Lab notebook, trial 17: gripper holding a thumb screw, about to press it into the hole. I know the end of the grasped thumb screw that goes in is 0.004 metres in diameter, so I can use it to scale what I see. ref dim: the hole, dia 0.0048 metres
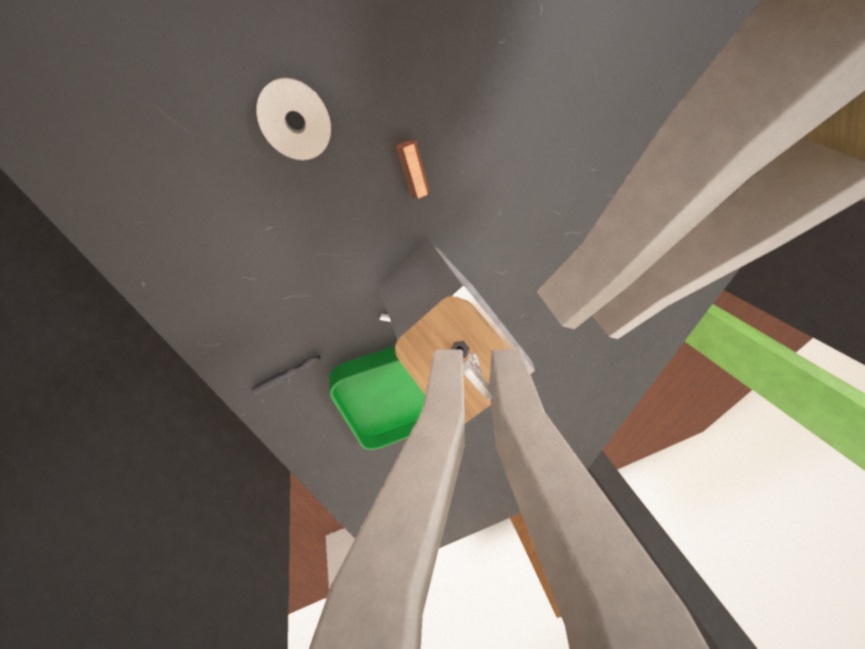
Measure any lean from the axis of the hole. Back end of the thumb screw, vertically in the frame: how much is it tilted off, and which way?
6°, down
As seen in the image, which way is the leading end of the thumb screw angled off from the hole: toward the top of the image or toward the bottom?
top
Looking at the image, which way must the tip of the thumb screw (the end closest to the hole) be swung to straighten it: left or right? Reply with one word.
right
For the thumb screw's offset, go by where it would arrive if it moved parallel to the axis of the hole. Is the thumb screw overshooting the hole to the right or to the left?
right
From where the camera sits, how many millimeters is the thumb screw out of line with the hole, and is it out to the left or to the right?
13 mm, to the right
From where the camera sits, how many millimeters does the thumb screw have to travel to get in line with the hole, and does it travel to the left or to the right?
13 mm, to the left
